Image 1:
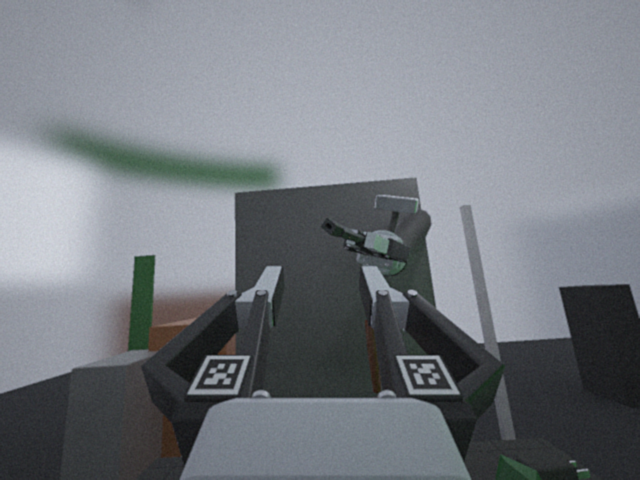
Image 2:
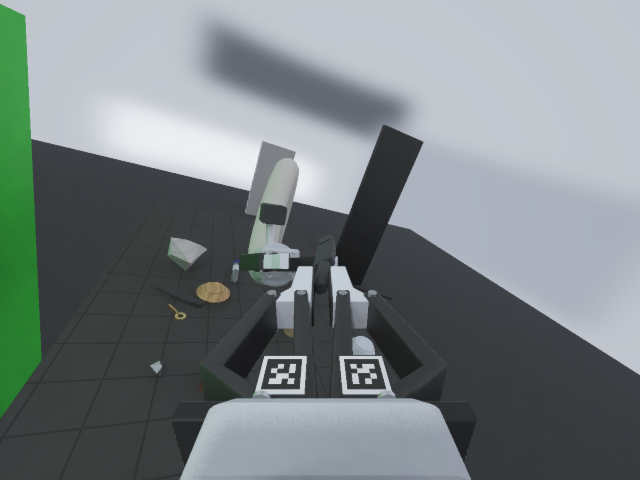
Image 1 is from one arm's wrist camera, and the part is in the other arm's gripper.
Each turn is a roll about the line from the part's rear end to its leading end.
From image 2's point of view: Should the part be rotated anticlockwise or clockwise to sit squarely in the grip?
clockwise

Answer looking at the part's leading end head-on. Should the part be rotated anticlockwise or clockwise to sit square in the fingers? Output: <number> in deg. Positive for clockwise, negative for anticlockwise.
-27.6

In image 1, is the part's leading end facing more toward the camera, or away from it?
toward

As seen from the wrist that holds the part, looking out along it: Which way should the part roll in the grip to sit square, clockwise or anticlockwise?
clockwise

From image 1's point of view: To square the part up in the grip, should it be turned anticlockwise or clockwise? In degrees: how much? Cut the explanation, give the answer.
anticlockwise, 27.6 degrees
